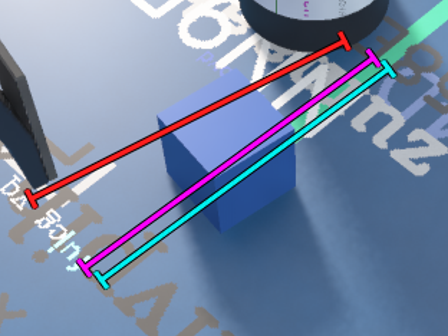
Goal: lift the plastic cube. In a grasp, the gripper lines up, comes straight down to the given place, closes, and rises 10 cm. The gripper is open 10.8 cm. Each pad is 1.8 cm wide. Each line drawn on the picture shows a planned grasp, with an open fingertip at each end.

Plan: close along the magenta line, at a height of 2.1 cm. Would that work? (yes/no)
yes
